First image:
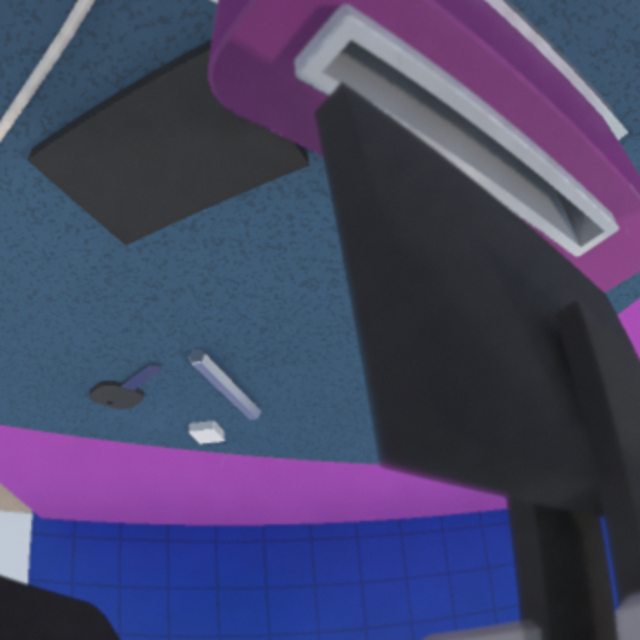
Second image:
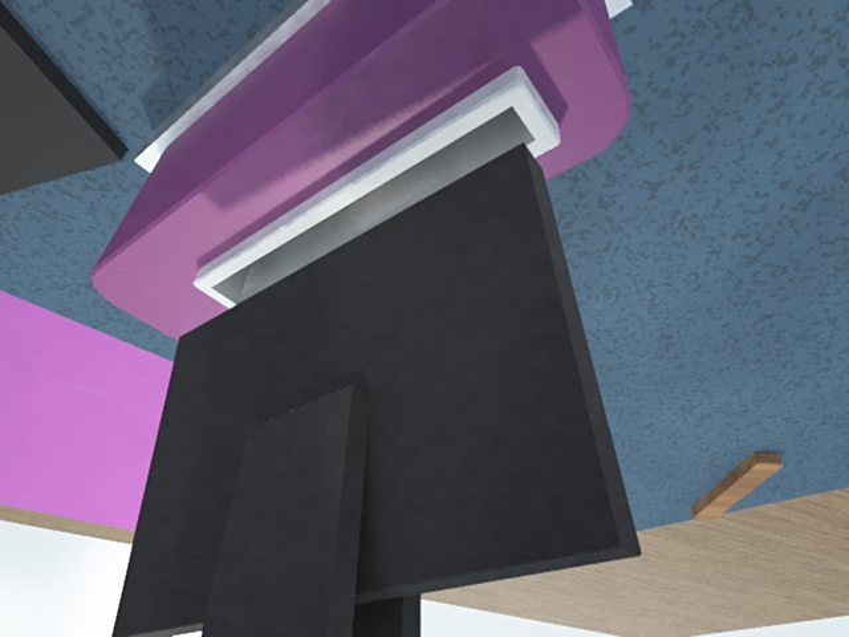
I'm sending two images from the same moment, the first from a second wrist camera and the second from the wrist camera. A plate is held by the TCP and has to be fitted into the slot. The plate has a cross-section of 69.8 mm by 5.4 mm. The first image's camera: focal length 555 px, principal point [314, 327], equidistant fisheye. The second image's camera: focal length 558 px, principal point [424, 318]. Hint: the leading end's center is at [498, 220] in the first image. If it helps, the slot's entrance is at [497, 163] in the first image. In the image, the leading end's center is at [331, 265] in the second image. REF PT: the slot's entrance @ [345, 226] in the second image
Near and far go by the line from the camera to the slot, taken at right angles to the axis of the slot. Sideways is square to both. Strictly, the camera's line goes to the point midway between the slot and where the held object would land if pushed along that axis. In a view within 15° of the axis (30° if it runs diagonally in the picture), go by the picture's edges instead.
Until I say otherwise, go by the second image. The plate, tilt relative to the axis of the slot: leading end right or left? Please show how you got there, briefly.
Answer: Leading end at [331, 265]
20 mm back along its center line: [326, 378]
If it were straight, that would be at [305, 373]
The difference has a component of 21.3 px right
At about 7.47 px/mm, that's 21.3 / 7.47 = 2.9 mm
Its tail end leans asin(2.9 / 20) = 8° that way, so its leading end points left
Final answer: Left
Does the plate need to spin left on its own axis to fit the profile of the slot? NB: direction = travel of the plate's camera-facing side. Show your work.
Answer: Across its leading end, its midline runs from [192, 342] to [533, 154]
Matched to the slot, that would run from [199, 345] to [527, 147]
So it's rolled about 2° right
Final answer: Yes
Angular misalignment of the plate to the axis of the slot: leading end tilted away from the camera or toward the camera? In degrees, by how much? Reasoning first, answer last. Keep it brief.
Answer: If it were straight, the plate would be seen about 49° from end-on
It's seen about 50° from end-on
Its tail end leans 50 - 49 = 1° away from the camera, so its leading end points toward the camera
Final answer: 1° toward
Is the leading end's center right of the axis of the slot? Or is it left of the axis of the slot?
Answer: Left
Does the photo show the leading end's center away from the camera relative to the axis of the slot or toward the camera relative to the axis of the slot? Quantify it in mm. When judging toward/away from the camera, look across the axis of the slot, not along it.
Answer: 3.5 mm toward
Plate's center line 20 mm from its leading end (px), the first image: [543, 315]
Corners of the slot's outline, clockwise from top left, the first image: [351, 39], [605, 231], [580, 247], [321, 72]
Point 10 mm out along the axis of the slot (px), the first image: [514, 205]
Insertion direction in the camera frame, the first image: [-0.07, -0.85, 0.52]
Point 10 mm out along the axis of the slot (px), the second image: [335, 268]
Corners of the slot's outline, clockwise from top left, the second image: [210, 287], [512, 105], [535, 140], [236, 305]
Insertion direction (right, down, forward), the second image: [0.08, -0.79, 0.61]
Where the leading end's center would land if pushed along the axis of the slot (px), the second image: [345, 211]
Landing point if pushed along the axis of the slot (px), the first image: [477, 166]
